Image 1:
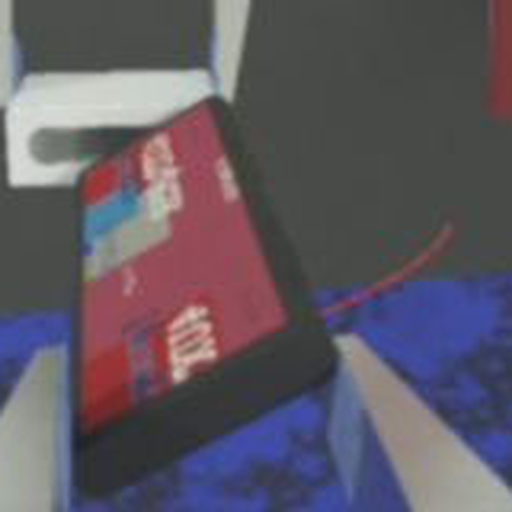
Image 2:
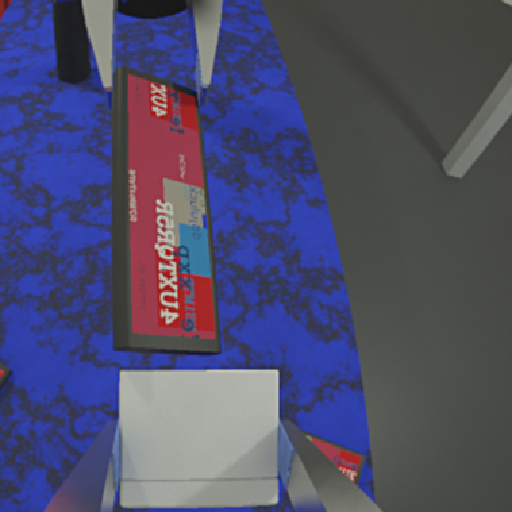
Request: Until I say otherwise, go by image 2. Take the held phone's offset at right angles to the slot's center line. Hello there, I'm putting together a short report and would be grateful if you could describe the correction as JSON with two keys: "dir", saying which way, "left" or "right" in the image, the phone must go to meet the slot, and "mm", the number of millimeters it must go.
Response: {"dir": "right", "mm": 10.6}
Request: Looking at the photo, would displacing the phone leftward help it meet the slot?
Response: No
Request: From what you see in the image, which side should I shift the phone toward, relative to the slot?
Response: The right
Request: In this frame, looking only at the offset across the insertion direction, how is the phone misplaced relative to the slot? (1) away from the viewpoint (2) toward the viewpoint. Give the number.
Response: 2
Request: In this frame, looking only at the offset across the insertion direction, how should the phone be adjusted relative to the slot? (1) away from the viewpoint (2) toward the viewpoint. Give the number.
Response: 1
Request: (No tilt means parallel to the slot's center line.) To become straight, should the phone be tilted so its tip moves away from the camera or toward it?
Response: It should be tilted so its tip moves away from the camera.
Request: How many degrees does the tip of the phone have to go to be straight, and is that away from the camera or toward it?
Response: 3°, away from the camera
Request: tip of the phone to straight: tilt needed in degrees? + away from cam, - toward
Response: +3°
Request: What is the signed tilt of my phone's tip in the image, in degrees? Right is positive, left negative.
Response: 3°
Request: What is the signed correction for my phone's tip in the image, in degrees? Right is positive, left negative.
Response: -3°
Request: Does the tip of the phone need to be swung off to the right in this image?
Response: No.
